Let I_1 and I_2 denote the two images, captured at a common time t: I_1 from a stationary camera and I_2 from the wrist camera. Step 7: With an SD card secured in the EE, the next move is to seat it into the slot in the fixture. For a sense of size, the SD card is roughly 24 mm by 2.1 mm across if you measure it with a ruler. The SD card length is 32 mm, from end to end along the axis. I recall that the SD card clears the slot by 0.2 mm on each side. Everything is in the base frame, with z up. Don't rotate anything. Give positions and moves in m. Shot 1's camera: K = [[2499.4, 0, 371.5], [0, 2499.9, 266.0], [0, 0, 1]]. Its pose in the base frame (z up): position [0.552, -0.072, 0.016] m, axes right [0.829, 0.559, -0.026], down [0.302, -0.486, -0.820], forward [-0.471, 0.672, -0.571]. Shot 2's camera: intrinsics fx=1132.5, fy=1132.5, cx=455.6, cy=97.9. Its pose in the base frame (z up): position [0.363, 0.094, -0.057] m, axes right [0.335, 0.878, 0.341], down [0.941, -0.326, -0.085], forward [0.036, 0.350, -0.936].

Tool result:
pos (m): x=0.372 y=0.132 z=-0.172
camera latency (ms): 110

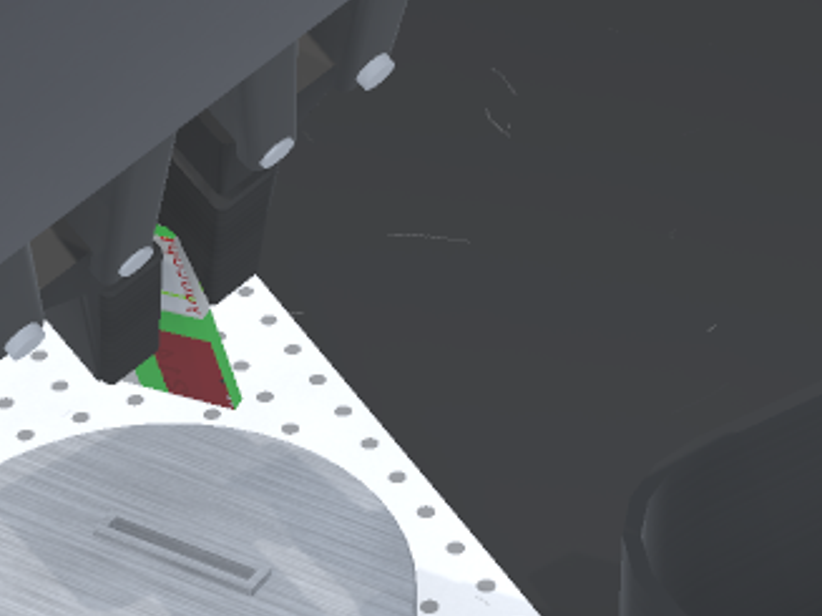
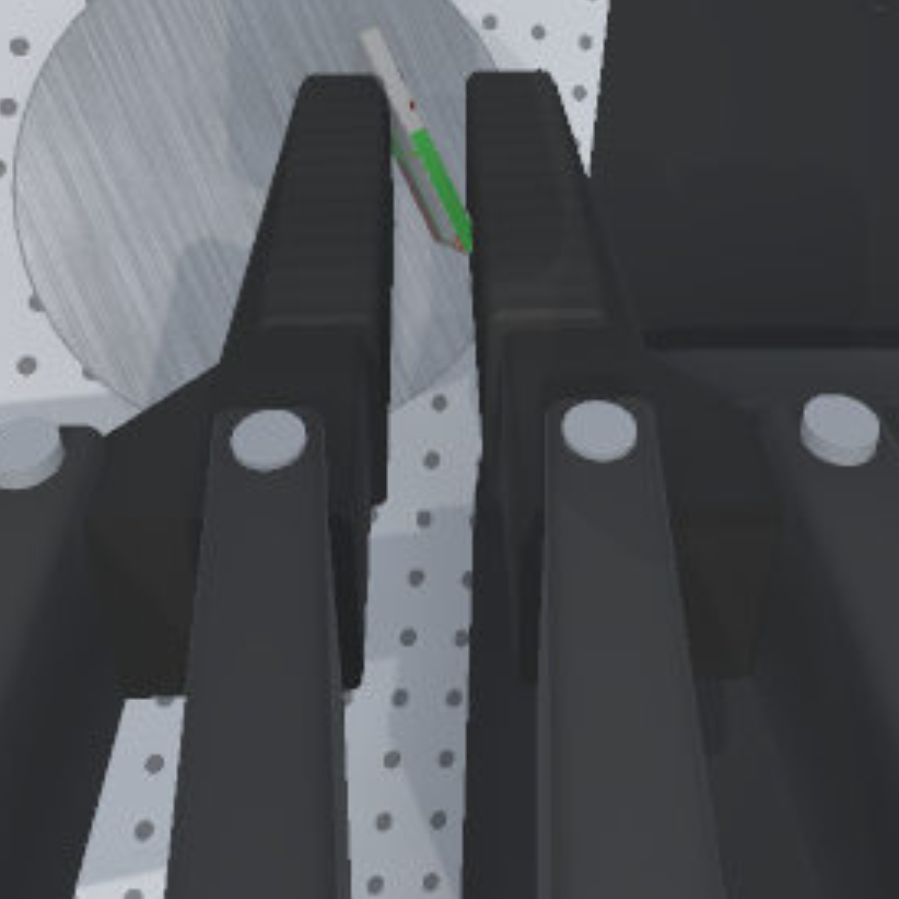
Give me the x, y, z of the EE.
x=0.372 y=0.132 z=-0.172
